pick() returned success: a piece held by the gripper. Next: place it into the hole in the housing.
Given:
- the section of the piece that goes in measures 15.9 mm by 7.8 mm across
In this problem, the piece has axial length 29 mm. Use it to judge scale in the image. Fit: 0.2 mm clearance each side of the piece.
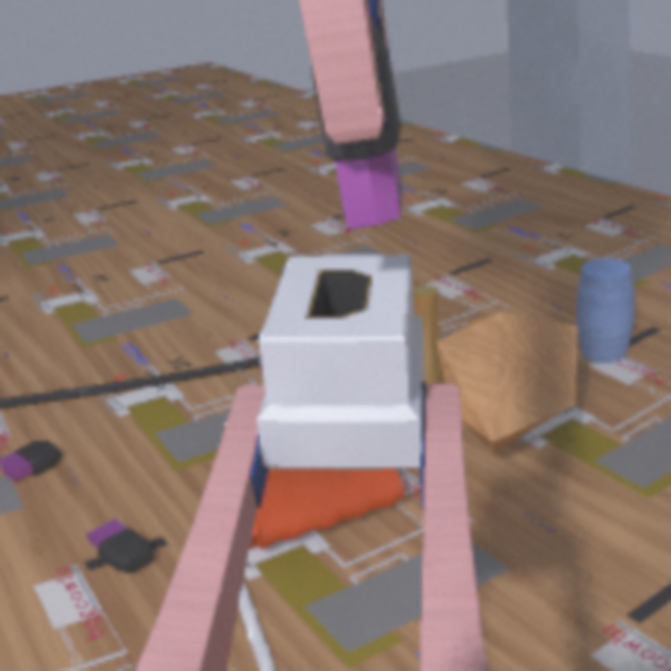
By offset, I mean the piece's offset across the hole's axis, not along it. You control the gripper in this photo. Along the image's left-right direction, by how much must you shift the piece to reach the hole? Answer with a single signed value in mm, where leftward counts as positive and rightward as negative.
+6.5 mm

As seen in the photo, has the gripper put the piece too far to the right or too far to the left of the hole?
It has put it too far to the right.

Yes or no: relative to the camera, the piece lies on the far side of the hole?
Yes

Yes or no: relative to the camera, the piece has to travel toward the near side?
Yes

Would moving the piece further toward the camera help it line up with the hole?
Yes

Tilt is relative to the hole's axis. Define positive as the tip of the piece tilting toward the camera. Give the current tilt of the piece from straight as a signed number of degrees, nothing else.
4

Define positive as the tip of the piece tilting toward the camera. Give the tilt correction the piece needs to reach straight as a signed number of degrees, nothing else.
-4

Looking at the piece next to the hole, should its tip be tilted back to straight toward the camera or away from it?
Its tip should be tilted back away from the camera.

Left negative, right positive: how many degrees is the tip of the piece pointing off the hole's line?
6°

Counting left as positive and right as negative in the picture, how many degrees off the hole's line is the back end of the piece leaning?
6°

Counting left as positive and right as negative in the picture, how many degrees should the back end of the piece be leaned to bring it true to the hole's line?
-6°
